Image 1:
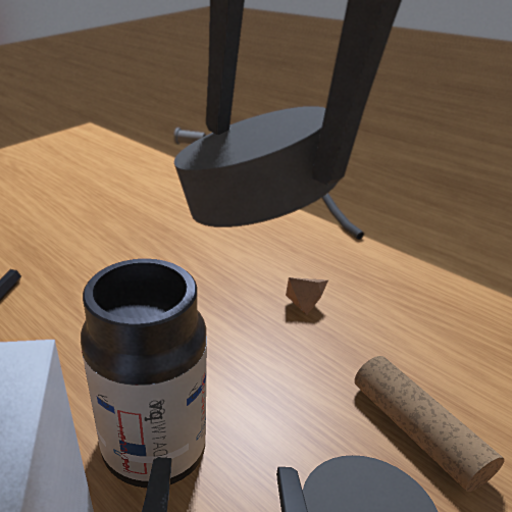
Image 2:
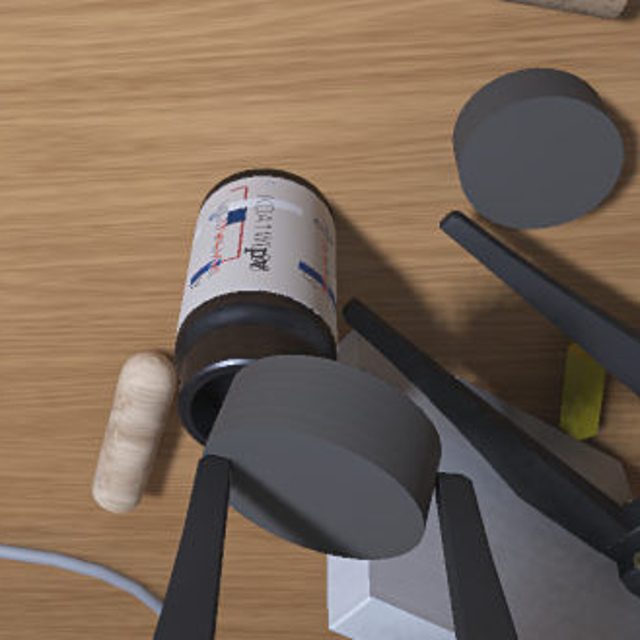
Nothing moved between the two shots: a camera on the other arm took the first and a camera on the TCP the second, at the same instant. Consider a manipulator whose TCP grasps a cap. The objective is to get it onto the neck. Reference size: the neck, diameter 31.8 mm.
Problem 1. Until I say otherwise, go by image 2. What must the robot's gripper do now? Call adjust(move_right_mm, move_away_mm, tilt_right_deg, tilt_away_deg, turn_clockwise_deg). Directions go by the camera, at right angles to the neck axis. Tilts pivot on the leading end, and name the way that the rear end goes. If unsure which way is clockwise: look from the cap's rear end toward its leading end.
adjust(-15.7, 28.5, 16, -10, 0)
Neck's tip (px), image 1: (139, 288)
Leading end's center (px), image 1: (263, 192)
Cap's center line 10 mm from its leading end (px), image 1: (253, 153)
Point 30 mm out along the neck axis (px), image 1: (131, 187)
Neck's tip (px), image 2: (250, 414)
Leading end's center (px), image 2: (332, 423)
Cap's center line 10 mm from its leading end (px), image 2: (316, 474)
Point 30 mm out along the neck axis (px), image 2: (240, 538)
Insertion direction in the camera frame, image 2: [0.08, -0.57, 0.82]
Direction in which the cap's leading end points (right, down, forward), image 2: [0.35, -0.66, 0.66]
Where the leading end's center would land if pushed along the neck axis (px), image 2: (331, 319)
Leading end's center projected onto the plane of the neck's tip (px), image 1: (256, 278)

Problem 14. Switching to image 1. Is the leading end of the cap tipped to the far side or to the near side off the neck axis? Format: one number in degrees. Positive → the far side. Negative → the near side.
-7

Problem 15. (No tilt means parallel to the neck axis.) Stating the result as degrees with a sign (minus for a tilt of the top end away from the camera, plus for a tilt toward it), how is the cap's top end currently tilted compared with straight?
-7°
